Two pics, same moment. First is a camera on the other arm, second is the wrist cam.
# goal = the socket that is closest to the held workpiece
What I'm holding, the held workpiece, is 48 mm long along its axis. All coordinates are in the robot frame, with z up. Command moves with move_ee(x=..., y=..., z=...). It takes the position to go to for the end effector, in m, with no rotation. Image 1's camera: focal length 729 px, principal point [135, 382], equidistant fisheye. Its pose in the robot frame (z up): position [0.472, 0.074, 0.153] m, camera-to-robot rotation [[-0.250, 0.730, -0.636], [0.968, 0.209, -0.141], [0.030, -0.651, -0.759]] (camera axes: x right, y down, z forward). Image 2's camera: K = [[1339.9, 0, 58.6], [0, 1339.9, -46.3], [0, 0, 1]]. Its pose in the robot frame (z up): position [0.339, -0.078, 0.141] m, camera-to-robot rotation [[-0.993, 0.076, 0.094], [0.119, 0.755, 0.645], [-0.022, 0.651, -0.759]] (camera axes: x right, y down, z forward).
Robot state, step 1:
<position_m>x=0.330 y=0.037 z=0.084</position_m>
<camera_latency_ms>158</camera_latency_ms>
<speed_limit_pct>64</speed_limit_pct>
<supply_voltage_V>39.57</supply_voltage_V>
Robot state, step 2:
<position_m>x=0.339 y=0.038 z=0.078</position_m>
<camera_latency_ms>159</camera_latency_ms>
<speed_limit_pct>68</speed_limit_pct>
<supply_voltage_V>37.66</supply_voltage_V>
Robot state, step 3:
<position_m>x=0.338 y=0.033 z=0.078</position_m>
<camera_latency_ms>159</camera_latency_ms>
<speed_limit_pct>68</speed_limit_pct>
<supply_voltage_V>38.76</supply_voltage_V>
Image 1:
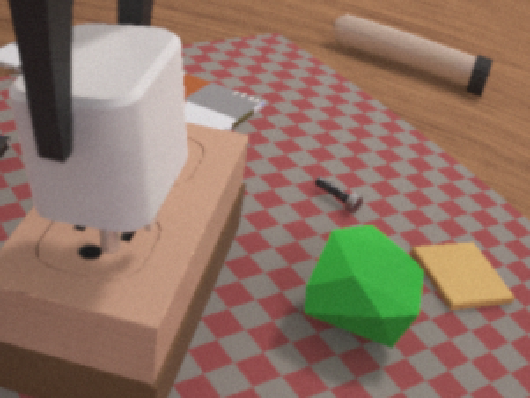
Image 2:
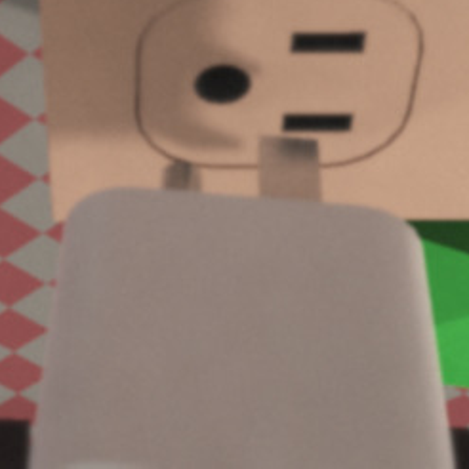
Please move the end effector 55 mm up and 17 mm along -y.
move_ee(x=0.338, y=0.016, z=0.133)
